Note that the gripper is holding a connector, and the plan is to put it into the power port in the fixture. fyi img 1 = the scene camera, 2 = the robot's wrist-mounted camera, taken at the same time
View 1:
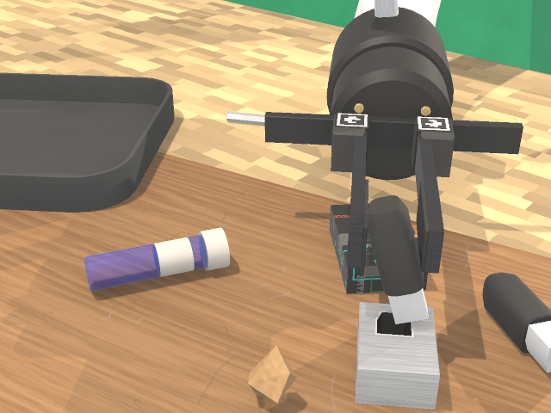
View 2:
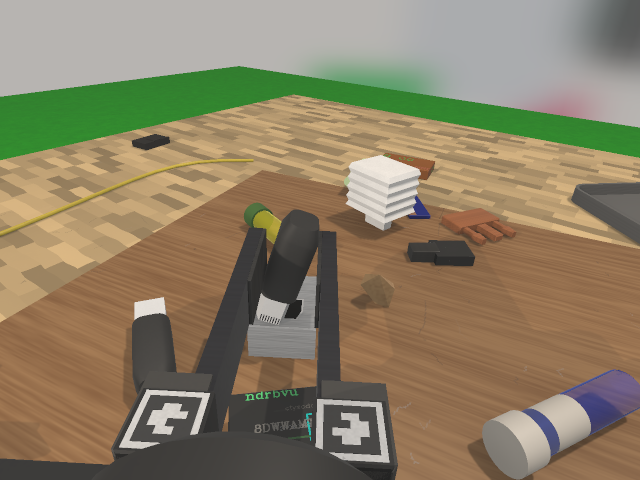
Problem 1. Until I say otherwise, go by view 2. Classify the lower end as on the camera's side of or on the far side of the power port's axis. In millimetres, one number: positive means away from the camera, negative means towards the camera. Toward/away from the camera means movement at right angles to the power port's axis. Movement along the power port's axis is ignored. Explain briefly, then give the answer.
View 2: lower end at (270, 312), power port at (286, 308)
View 1: lower end at (411, 312), power port at (393, 323)
Let g be the gap along the axis, d the offset away from view 2's camera, and s the offset to the right in view 2
s ≈ -7.8 mm
In view 2 it looks -1.7 mm out along the axis: 0.78 g + 0.63 d + 0.02 s = -1.7
In view 1 it looks 5.6 mm out along the axis: 0.78 g - 0.61 d - 0.12 s = 5.6
Solving: g = 2.1 mm, d = -5.0 mm
=> -5.0

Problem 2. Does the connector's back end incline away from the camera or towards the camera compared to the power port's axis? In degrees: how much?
Towards, 4°

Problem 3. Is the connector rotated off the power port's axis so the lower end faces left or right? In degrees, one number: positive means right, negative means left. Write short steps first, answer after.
Lower end at (270, 312)
50 mm back along its center line: (303, 223)
If it were straight, that would be at (268, 215)
The difference has a component of 34.7 px right
At about 2.48 px/mm, that's 34.7 / 2.48 = 14.0 mm
Its back end leans asin(14.0 / 50) = 16° that way, so its lower end points left
=> -16

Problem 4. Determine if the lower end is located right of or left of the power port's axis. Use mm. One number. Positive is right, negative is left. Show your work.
Lower end at (270, 312), power port at (286, 308)
Gap along the axis ≈ 2.1 mm
Pushed straight in, it lands at (270, 315)
Its miss has a component of 16.6 px left
Scale that way ≈ 2.13 px/mm
Offset = 16.6 / 2.13 = 7.8 mm
=> -7.8
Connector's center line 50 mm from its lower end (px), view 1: (385, 209)
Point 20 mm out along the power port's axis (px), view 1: (397, 284)
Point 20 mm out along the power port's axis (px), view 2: (287, 273)
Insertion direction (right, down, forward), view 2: [-0.03, 0.87, 0.49]
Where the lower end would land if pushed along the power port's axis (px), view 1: (411, 315)

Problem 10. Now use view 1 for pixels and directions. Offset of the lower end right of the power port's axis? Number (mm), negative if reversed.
6.6
